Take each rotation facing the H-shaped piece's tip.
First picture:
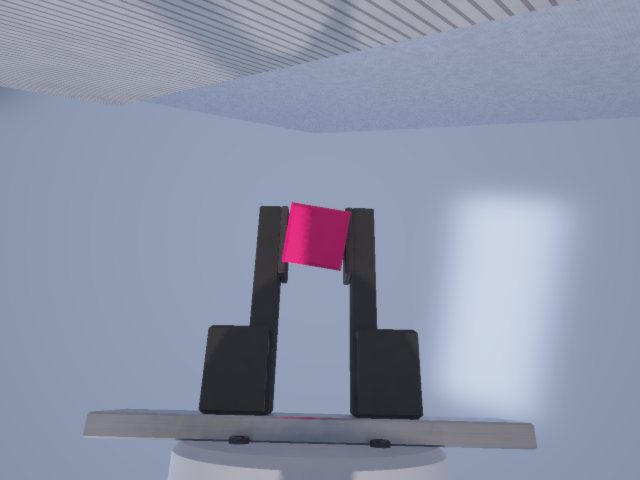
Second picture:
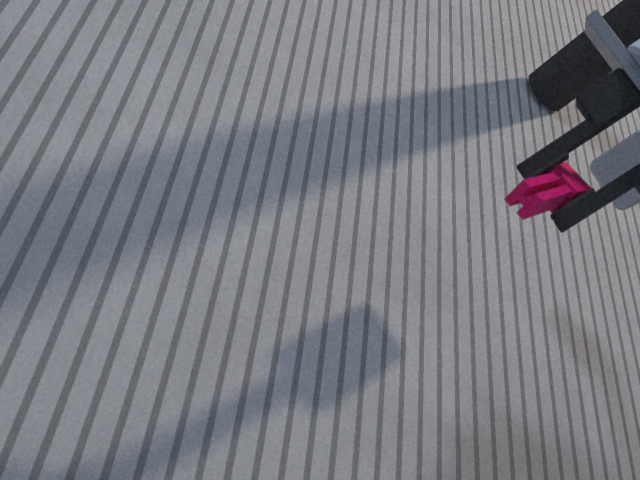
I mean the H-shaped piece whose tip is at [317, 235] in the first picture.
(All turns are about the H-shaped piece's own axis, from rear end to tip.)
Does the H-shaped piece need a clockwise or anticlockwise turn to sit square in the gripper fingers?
clockwise
